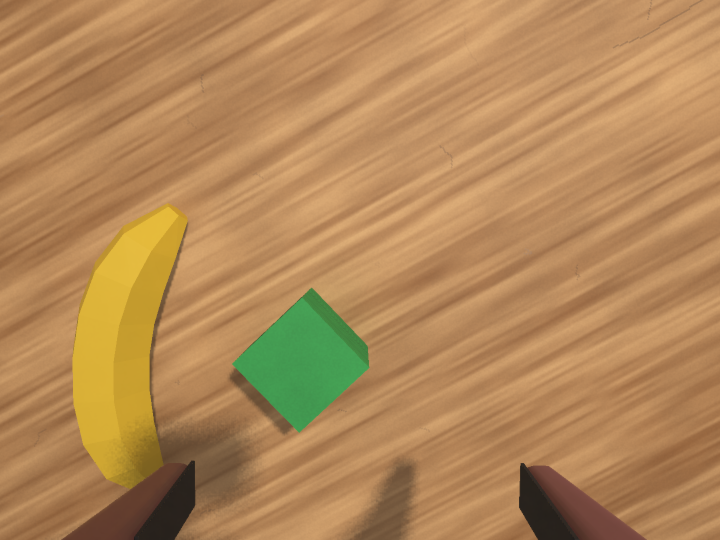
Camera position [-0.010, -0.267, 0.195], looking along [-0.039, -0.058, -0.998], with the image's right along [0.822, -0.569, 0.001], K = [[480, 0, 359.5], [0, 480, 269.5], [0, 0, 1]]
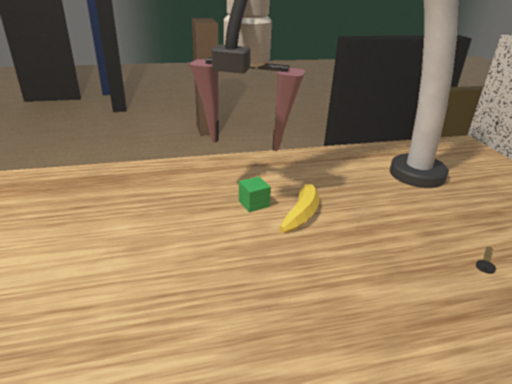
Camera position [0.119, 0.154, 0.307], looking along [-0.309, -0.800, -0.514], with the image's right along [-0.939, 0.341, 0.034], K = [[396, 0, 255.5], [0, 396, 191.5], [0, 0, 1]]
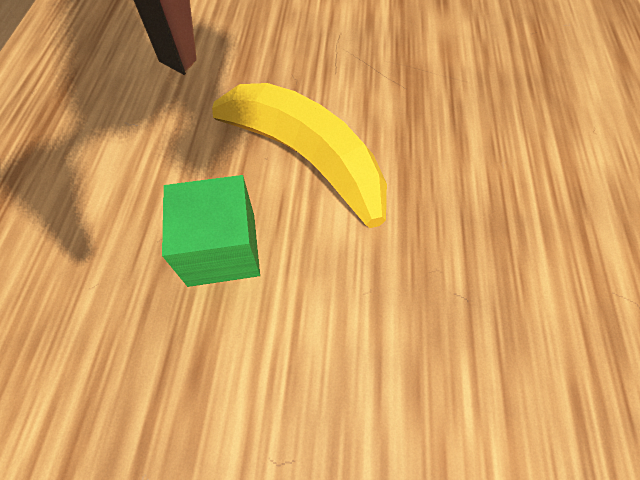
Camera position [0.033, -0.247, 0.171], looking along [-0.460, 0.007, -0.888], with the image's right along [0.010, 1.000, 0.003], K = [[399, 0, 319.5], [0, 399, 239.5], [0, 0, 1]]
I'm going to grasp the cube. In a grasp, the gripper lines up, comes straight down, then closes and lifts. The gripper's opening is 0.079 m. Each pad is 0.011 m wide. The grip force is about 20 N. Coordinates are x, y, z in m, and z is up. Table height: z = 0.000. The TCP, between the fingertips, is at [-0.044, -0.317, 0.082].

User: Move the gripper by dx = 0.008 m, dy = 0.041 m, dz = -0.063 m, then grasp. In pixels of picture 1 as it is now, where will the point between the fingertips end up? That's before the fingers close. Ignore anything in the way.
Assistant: [312, 295]

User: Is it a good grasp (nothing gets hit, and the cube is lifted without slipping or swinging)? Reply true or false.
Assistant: false
